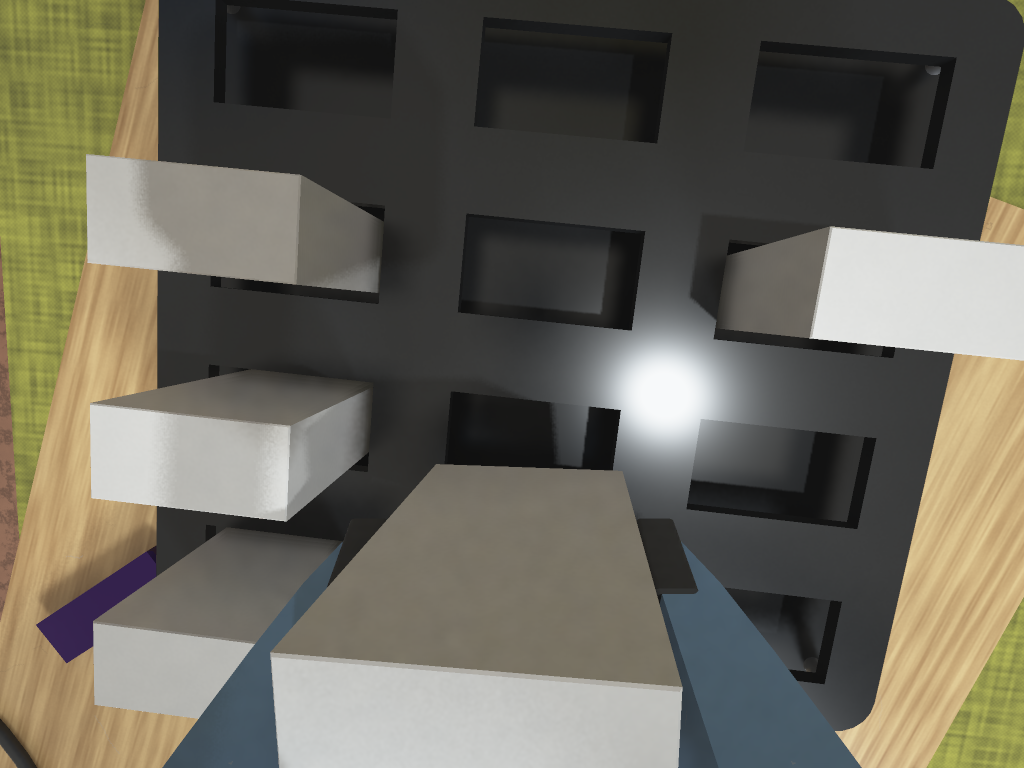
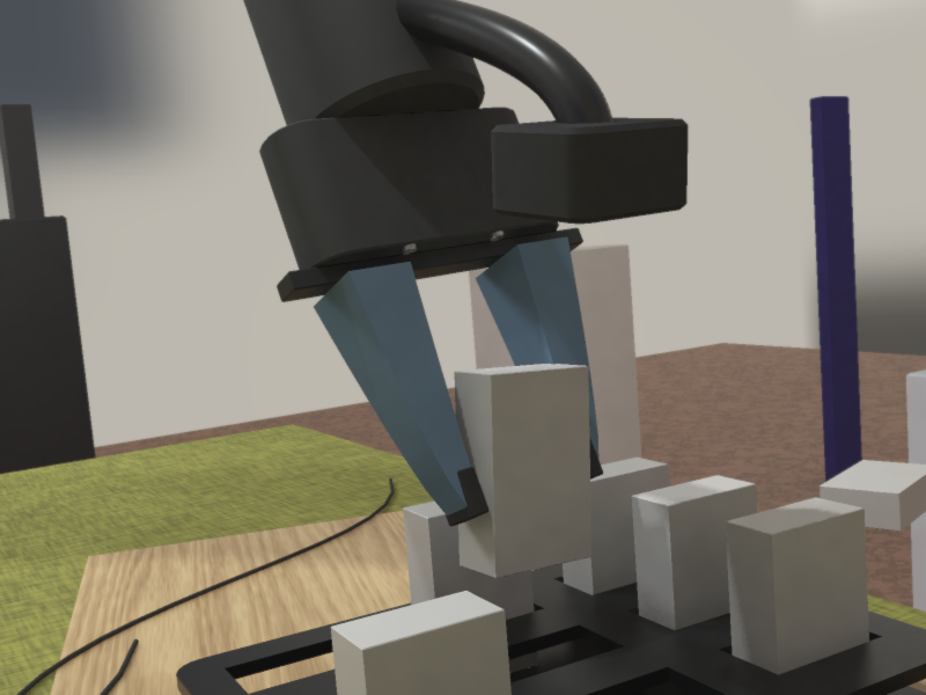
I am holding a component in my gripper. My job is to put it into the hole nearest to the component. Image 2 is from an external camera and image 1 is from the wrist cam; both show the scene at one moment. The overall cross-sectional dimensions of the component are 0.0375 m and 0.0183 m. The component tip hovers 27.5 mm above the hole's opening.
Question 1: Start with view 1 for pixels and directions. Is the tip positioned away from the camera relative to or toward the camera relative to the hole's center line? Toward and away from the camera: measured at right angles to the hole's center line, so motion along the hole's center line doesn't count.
away
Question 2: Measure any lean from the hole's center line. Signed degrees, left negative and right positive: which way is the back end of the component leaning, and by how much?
-4°
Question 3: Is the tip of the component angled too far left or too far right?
Too far right
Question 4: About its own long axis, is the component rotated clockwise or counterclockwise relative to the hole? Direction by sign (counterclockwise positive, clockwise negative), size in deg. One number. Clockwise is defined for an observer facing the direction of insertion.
+6
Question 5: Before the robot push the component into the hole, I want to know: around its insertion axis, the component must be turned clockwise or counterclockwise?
Clockwise
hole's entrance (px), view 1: (530, 446)
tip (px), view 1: (527, 510)
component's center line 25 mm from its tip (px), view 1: (512, 571)
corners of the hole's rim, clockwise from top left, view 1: (450, 391), (620, 410), (608, 500), (443, 480)
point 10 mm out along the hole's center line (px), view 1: (529, 457)
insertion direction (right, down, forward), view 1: [0.05, -0.14, 0.99]
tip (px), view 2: (526, 561)
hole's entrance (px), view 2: (544, 652)
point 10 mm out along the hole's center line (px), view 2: (542, 621)
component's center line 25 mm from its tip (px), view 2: (524, 481)
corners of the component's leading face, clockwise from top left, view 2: (459, 566), (553, 546), (591, 557), (495, 578)
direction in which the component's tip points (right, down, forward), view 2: [0.03, 1.00, 0.07]
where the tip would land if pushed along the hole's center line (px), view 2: (532, 647)
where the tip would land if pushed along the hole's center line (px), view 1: (529, 469)
